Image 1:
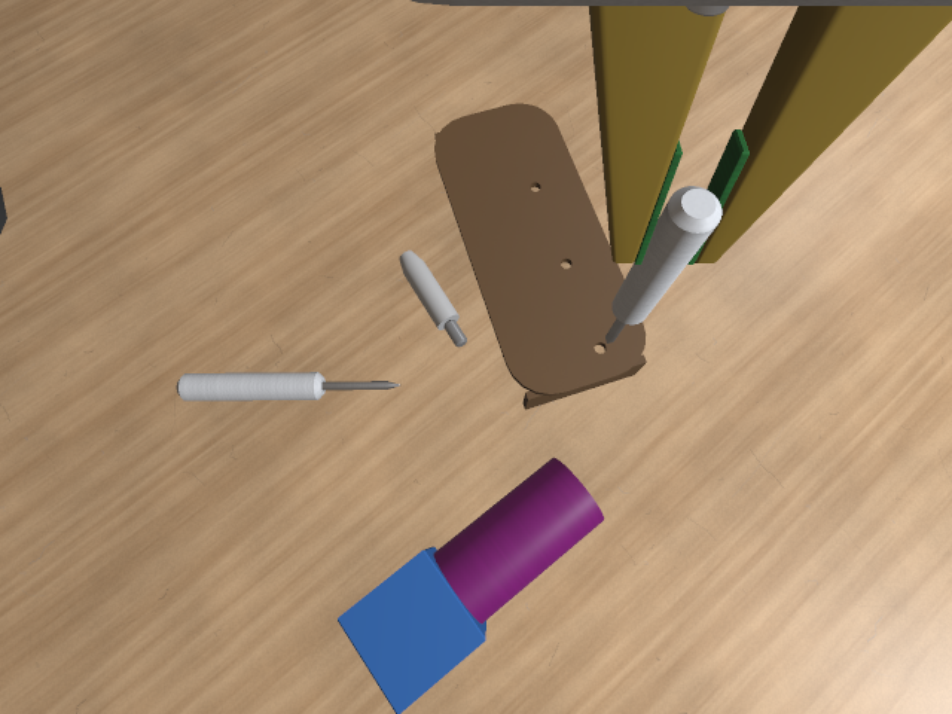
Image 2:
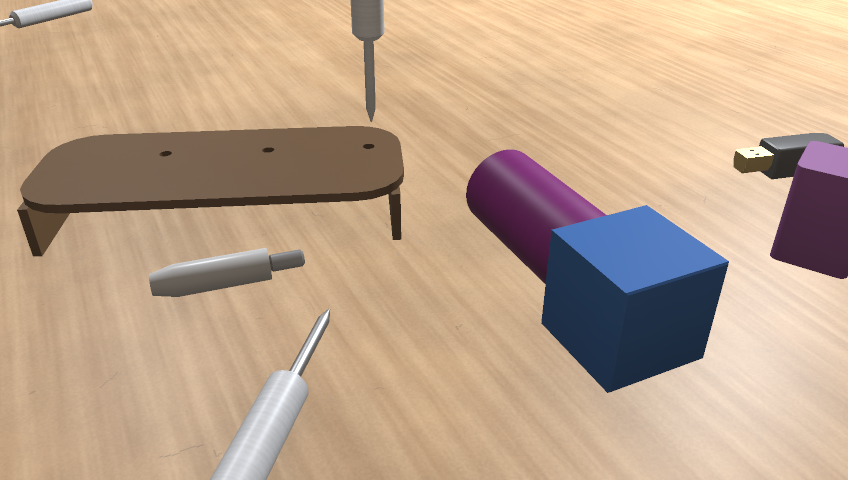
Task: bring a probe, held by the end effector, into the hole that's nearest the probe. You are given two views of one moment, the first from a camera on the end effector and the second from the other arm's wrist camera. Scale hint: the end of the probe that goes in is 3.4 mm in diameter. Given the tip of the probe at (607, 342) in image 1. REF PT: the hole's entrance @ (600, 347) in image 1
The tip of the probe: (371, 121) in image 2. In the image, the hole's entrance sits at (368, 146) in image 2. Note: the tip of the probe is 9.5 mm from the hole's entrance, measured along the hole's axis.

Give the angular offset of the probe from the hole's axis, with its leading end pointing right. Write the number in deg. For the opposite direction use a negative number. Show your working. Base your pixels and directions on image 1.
Leading end at (607, 342)
50 mm back along its center line: (647, 280)
If it were straight, that would be at (647, 280)
The difference has a component of 0.4 px right
At about 3.85 px/mm, that's 0.4 / 3.85 = 0.1 mm
Its top leans asin(0.1 / 50) = 0° that way
=> 0
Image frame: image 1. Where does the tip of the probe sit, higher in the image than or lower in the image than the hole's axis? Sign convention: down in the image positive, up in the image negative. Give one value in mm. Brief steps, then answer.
Leading end at (607, 342), hole at (600, 347)
Gap along the axis ≈ 9.5 mm
Pushed straight in, it lands at (601, 351)
Its miss has a component of 3.3 px down in the image
Scale that way ≈ 2.59 px/mm
Offset = 3.3 / 2.59 = 1.3 mm
=> 1.3
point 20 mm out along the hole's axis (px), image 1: (612, 328)
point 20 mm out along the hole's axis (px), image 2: (366, 94)
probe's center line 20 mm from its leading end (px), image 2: (369, 67)
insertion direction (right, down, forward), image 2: [0.00, 0.85, 0.53]
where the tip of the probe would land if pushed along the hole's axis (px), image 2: (372, 146)
